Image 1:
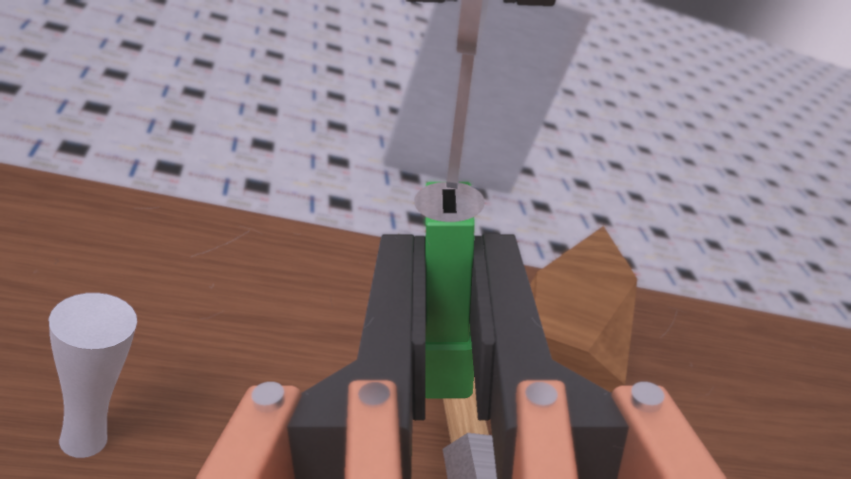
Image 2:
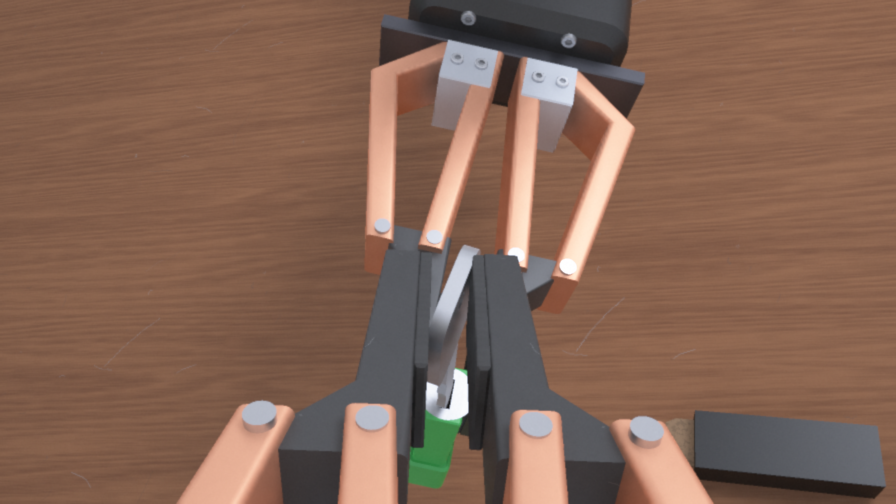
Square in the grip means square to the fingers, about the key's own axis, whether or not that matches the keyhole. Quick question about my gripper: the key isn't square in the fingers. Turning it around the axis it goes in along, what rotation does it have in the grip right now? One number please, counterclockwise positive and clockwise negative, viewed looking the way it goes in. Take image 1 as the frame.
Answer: -18°
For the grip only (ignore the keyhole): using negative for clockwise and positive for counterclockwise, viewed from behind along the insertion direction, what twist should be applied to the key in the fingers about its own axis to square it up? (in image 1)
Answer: 18°
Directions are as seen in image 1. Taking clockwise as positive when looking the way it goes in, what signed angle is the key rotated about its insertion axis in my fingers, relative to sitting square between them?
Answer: 18°
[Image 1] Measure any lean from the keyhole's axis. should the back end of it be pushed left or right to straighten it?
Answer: left
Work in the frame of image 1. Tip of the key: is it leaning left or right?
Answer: Left.
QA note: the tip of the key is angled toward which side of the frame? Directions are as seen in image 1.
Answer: Left
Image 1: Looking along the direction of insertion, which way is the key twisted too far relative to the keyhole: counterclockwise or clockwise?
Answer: clockwise
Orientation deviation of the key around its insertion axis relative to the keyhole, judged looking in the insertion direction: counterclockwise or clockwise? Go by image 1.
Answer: clockwise
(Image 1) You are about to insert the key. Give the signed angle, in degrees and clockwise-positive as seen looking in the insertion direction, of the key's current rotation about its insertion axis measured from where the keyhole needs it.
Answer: +9°
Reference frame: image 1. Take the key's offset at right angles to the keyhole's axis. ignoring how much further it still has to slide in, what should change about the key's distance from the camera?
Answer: make it closer
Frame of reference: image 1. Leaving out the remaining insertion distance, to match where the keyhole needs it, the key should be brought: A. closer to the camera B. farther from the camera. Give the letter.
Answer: A
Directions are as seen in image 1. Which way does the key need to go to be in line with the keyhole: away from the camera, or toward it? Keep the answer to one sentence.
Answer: It needs to go toward the camera.
